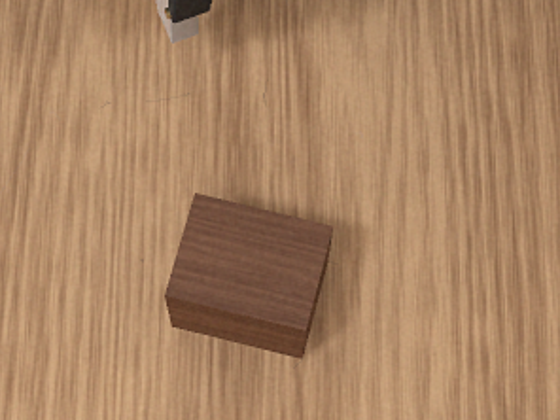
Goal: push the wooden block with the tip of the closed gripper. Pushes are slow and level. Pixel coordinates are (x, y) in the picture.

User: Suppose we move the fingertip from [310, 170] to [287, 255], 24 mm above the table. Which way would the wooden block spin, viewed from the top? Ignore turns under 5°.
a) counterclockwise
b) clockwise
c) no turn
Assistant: b
